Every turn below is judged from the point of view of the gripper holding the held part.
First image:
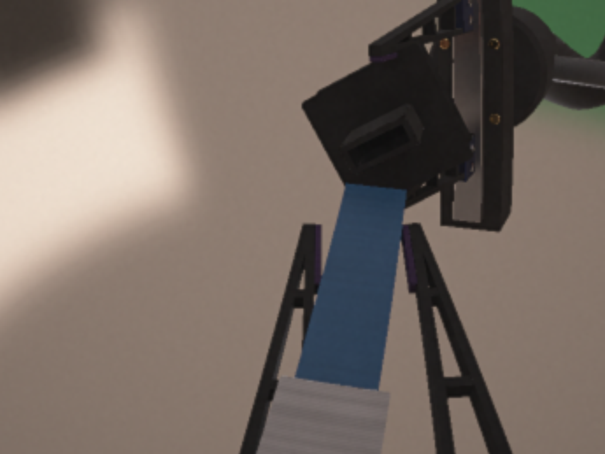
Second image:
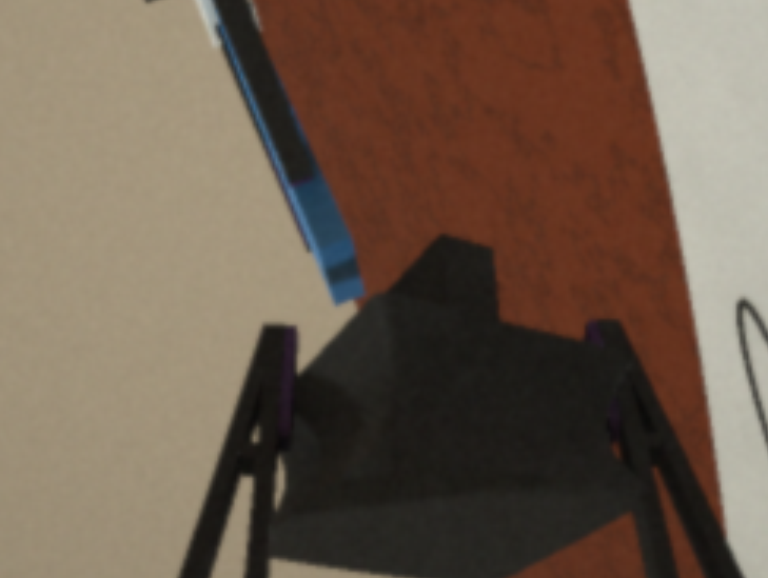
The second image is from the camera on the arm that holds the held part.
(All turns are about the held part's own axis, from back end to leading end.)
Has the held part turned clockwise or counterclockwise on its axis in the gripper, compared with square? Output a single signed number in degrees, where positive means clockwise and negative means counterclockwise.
26.1
